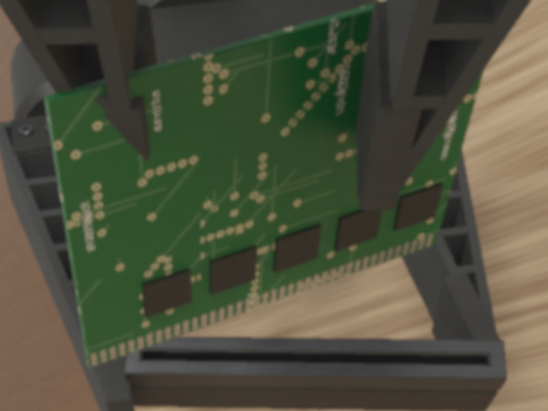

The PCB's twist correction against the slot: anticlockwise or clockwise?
The twist correction is clockwise.

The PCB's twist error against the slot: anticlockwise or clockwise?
The twist error is anticlockwise.

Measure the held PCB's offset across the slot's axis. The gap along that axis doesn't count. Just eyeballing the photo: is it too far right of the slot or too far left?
It's too far left.

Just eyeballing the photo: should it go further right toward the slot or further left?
It should go further right.

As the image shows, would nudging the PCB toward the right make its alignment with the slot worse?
No

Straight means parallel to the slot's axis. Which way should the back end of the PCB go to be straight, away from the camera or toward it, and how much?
Toward the camera, 15.4 degrees.

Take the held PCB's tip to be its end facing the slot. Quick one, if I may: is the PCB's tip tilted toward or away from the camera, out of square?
Toward

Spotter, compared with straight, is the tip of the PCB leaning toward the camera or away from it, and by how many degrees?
Toward the camera, 15.4°

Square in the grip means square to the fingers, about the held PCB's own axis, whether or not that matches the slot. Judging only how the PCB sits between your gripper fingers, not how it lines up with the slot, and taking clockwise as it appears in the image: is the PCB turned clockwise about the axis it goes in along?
No

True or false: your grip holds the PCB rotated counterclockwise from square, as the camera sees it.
True
